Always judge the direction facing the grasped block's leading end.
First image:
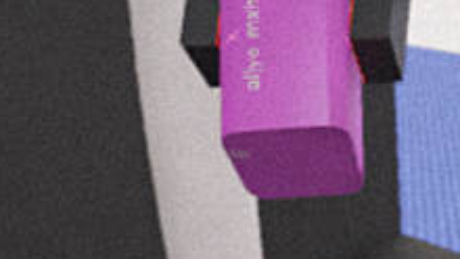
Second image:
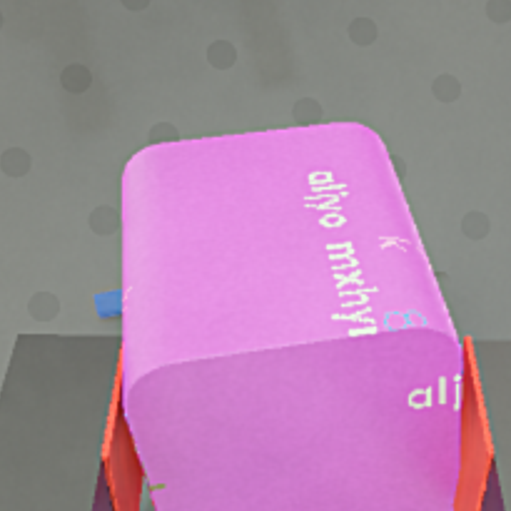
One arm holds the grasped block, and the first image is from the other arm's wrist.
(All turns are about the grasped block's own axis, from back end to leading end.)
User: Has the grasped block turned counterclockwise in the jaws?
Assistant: No
